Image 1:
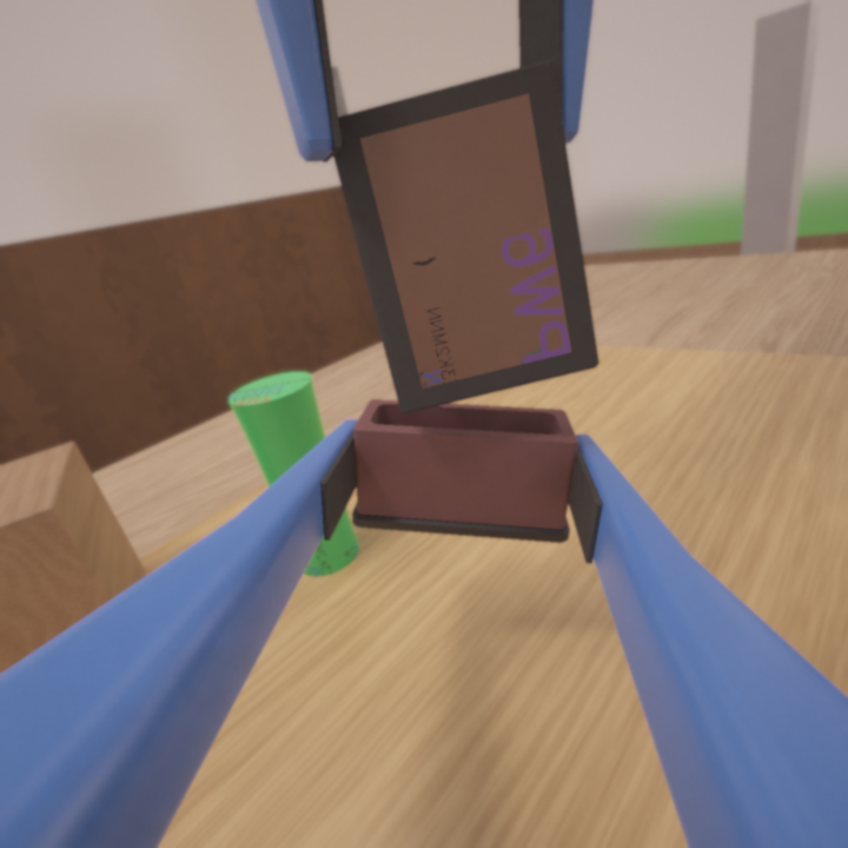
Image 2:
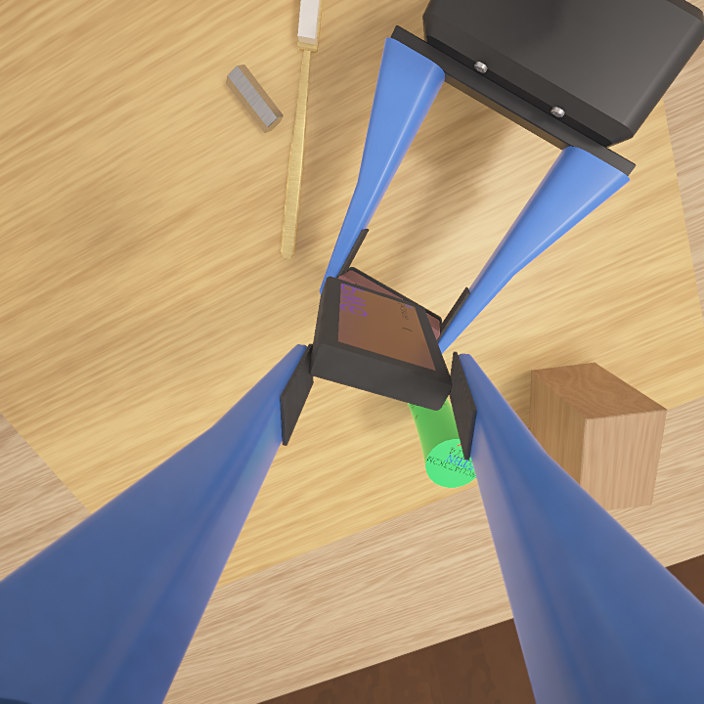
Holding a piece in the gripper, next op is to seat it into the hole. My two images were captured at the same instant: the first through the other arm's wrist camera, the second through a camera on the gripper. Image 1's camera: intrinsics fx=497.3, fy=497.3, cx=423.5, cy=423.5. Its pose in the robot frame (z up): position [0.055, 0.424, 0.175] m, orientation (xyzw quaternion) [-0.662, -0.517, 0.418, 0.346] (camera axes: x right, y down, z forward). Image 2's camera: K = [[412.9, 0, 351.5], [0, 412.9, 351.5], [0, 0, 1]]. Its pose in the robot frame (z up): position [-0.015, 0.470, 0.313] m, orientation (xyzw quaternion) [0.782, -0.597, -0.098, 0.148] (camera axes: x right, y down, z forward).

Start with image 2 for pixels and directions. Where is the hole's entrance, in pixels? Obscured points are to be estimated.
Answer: (379, 322)

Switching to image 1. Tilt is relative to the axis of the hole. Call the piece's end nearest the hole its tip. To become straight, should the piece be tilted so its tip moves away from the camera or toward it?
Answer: It should be tilted so its tip moves away from the camera.

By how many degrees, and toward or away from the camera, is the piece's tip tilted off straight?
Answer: 6 degrees, toward the camera.

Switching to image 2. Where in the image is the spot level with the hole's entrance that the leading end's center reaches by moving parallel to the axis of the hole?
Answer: (376, 298)

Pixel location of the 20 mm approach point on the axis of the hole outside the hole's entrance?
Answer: (374, 332)

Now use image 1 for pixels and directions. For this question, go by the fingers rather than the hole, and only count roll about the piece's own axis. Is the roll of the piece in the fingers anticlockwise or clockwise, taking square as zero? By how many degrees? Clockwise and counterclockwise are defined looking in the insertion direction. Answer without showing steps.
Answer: Clockwise, 19°

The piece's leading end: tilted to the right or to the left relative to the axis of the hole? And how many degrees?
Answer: Right, 16°

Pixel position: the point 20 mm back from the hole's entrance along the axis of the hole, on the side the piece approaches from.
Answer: (469, 344)

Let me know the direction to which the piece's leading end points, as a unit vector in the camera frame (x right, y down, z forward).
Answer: [0.24, 0.94, 0.25]

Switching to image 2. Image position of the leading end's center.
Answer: (372, 303)

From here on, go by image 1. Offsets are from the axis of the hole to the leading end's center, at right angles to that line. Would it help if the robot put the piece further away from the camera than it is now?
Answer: Yes

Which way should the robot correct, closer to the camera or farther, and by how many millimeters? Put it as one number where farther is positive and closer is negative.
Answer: +9.2 mm

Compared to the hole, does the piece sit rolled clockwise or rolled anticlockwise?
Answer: Anticlockwise

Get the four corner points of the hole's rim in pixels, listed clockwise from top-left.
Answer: (379, 403), (554, 412), (563, 435), (368, 424)

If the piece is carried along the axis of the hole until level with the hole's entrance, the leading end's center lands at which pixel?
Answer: (492, 434)

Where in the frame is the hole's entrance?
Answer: (464, 418)

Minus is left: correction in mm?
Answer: -7.3 mm

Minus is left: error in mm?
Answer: 7.3 mm

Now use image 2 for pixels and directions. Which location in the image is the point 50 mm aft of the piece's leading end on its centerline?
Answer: (379, 361)

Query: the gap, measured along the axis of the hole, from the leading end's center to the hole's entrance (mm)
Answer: 12.4 mm

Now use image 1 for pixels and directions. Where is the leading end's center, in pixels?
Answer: (496, 386)

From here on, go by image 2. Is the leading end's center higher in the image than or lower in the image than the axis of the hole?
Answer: Higher

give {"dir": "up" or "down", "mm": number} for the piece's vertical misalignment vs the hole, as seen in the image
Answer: {"dir": "up", "mm": 11.7}
